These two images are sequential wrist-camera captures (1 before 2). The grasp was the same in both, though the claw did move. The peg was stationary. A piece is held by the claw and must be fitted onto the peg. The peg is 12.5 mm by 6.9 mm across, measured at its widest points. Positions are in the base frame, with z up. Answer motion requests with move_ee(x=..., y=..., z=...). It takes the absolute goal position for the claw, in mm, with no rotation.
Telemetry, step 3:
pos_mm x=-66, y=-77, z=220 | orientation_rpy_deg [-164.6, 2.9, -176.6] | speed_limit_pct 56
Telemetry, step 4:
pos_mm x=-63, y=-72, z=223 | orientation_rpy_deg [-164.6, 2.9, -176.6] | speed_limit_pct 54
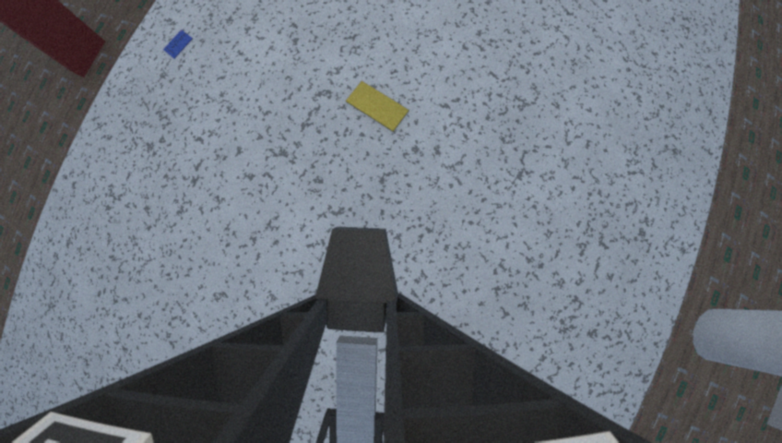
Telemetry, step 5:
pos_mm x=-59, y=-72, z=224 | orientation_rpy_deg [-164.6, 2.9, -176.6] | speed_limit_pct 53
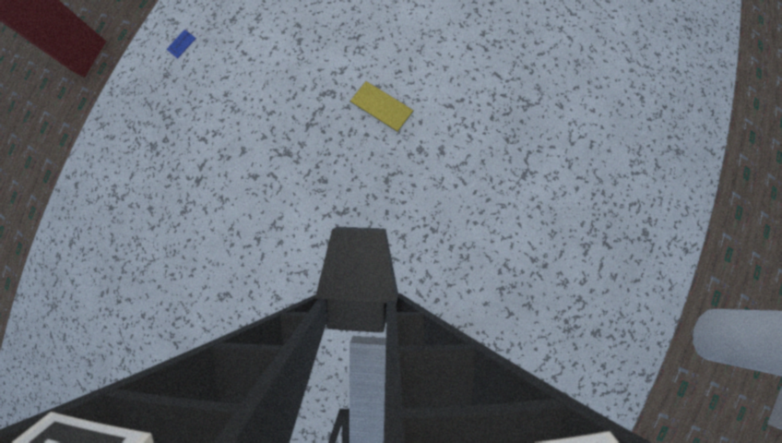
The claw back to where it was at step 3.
move_ee(x=-66, y=-77, z=220)
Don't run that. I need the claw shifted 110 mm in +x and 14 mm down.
move_ee(x=51, y=-72, z=210)
